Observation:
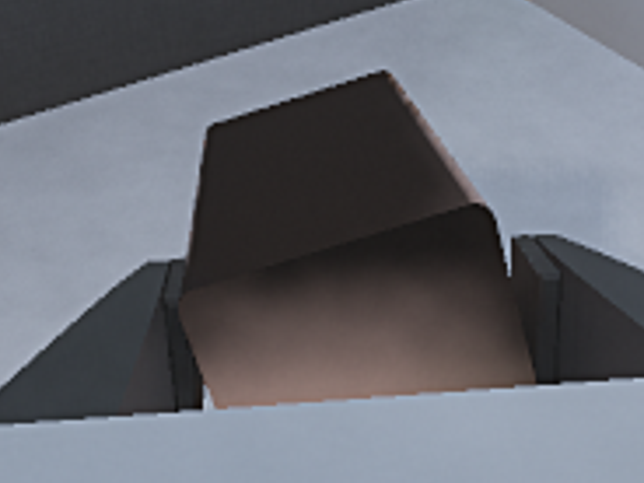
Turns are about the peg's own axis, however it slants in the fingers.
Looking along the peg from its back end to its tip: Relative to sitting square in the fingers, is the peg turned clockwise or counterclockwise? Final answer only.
Counterclockwise
